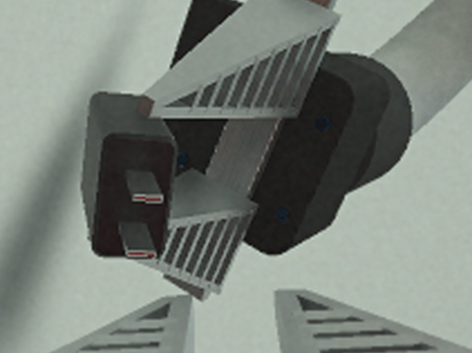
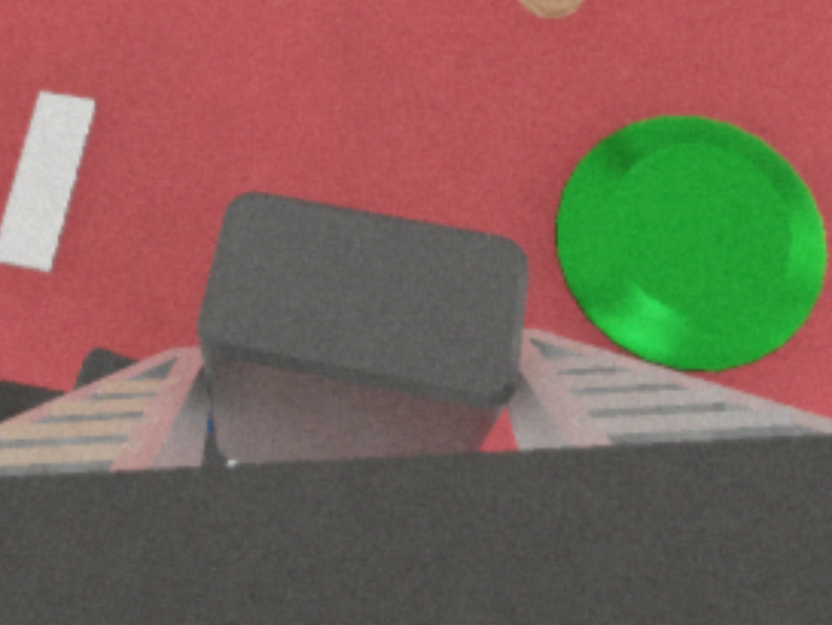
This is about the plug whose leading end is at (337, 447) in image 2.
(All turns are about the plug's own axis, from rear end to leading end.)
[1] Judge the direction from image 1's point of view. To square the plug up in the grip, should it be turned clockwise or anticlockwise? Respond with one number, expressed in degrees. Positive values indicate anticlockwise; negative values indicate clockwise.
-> -13
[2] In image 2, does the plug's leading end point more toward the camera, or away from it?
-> Away
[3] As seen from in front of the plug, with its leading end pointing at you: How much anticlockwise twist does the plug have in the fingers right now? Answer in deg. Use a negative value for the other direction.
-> 13
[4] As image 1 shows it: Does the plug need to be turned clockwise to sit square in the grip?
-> Yes
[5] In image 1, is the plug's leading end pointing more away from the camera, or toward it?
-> Toward
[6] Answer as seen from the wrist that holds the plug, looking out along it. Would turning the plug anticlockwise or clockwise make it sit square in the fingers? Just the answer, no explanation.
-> Anticlockwise
